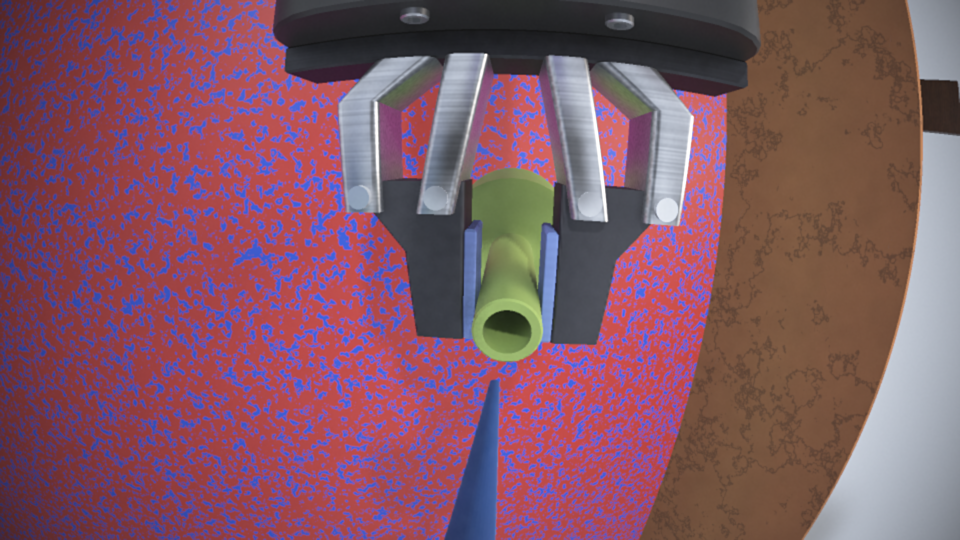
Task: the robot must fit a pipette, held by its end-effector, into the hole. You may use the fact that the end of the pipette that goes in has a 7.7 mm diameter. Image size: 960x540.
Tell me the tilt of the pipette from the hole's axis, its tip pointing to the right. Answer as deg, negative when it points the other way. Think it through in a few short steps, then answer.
Tip at (494, 383)
20 mm back along its center line: (479, 484)
If it were straight, that would be at (484, 483)
The difference has a component of 5.1 px to the left
At about 9.07 px/mm, that's 5.1 / 9.07 = 0.6 mm
Its back end leans asin(0.6 / 20) = 2° that way, so its tip points to the right
=> +2

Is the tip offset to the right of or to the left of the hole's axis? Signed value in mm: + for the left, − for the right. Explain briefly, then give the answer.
Tip at (494, 383), hole at (507, 332)
Gap along the axis ≈ 16.4 mm
Pushed straight in, it lands at (499, 333)
Its miss has a component of 7.9 px to the left
Scale that way ≈ 5.37 px/mm
Offset = 7.9 / 5.37 = 1.5 mm
=> +1.5
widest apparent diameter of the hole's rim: 49 px
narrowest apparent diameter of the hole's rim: 43 px
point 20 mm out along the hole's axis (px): (503, 396)
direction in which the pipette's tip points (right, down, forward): [0.11, -0.33, 0.94]
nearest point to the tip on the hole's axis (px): (504, 382)
